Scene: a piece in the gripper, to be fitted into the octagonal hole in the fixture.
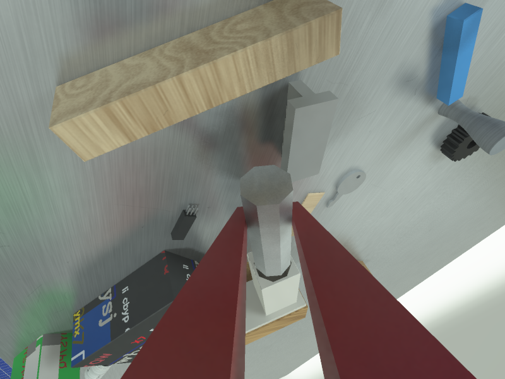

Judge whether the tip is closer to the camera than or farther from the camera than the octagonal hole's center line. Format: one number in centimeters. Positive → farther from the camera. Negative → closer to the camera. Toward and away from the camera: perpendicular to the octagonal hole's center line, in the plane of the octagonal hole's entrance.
-0.09
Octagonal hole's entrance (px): (272, 263)
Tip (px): (272, 259)
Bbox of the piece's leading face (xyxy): [254, 243, 290, 276]
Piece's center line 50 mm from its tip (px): (269, 221)
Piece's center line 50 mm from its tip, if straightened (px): (269, 221)
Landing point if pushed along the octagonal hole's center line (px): (272, 264)
